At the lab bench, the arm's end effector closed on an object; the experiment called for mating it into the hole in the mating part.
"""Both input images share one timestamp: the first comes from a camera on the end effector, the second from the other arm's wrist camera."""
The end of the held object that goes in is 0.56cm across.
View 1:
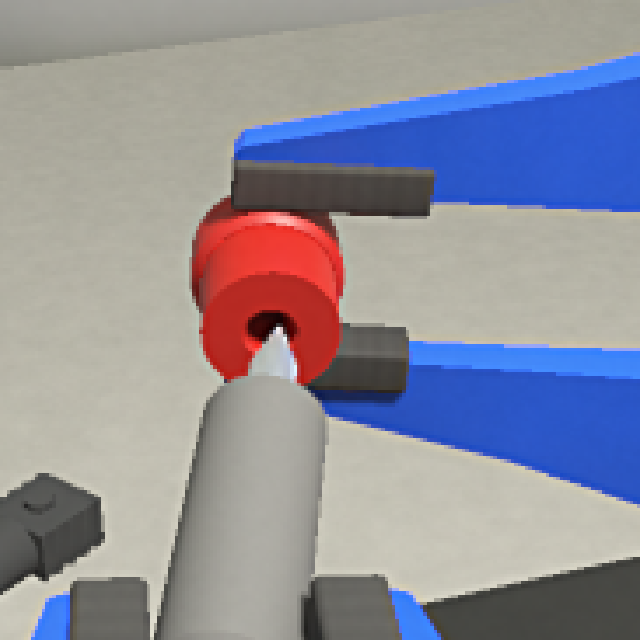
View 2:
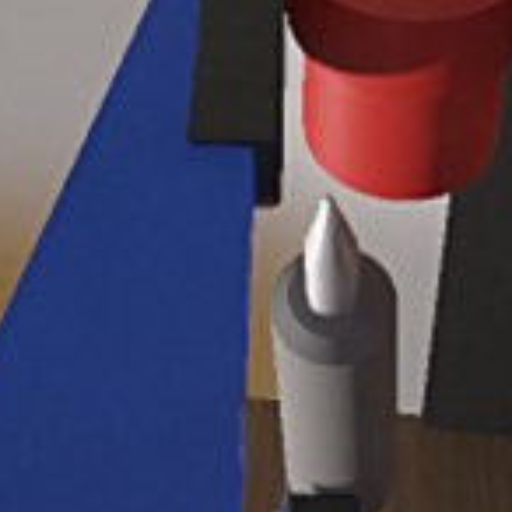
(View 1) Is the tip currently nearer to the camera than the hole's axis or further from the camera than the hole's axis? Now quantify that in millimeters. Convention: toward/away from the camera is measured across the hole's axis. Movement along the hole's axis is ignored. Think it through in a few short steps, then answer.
View 1: tip at (279, 330), hole at (270, 333)
View 2: tip at (329, 198), hole at (399, 124)
Let g be the gap along the axis, d the offset away from view 1's camera, and s the offset to the right in view 1
s ≈ 1.1 mm
In view 1 it looks -0.4 mm out along the axis: 0.52 g + 0.86 d - 0.01 s = -0.4
In view 2 it looks 7.7 mm out along the axis: 0.69 g + 0.01 d + 0.72 s = 7.7
Solving: g = 10.1 mm, d = -6.6 mm
So: 6.6 mm nearer
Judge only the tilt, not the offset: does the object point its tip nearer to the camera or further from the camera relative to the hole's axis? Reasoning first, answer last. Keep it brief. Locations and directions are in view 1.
If it were straight, the object would be seen about 31° from end-on
It's seen about 33° from end-on
Its back end leans 33 - 31 = 2° further from the camera, so its tip points nearer to the camera
So: nearer
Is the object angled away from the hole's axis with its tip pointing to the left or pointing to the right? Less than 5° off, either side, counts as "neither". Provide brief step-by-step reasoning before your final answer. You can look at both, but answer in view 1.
Tip at (279, 330)
30 mm back along its center line: (254, 485)
If it were straight, that would be at (290, 477)
The difference has a component of 35.8 px to the left
At about 9.59 px/mm, that's 35.8 / 9.59 = 3.7 mm
Its back end leans asin(3.7 / 30) = 7° that way, so its tip points to the right
So: right
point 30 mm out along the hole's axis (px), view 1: (279, 470)
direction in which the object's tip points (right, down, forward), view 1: [0.17, -0.61, 0.78]
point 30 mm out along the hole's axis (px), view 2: (387, 323)
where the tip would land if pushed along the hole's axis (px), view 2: (330, 126)
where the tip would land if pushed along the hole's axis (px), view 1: (276, 290)
